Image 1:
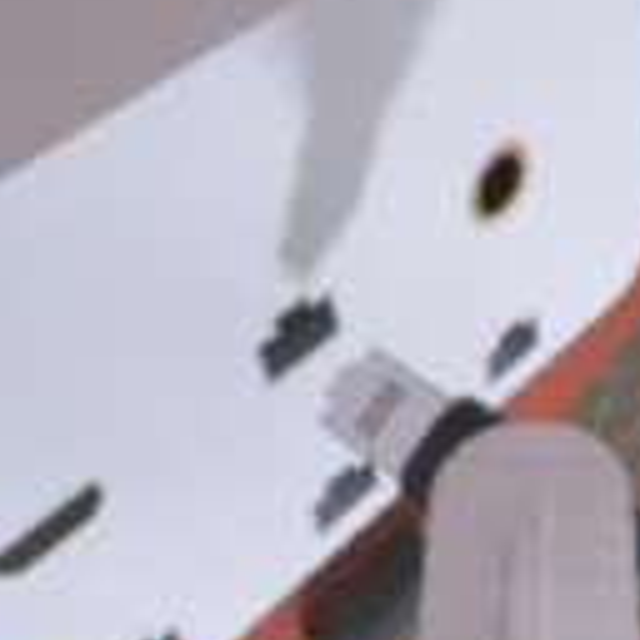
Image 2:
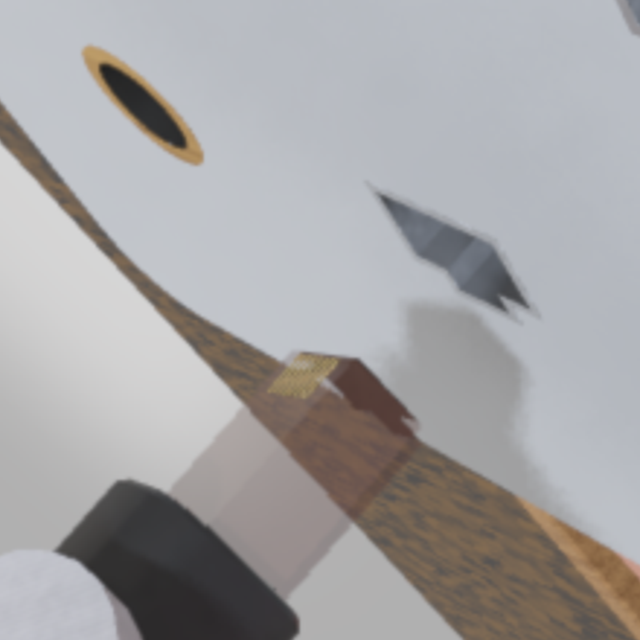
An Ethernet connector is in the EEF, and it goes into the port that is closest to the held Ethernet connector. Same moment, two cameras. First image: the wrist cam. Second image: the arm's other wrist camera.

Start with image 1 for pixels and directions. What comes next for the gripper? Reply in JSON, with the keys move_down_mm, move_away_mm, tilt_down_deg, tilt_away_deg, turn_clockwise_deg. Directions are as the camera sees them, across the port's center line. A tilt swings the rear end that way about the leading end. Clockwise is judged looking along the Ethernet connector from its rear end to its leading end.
{"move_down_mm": -1.4, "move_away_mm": 0.8, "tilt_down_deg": 0, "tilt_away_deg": 0, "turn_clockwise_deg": 26}
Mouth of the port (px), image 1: [299, 339]
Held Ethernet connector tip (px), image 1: [355, 391]
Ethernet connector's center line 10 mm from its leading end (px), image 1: [414, 431]
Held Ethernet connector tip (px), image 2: [357, 384]
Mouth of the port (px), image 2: [453, 249]
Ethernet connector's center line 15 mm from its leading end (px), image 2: [212, 549]
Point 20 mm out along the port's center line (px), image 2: [263, 466]
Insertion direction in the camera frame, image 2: [0.66, -0.75, 0.05]
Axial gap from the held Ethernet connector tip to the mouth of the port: 12 mm
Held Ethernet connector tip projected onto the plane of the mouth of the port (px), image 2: [468, 257]
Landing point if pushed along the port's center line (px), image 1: [290, 346]
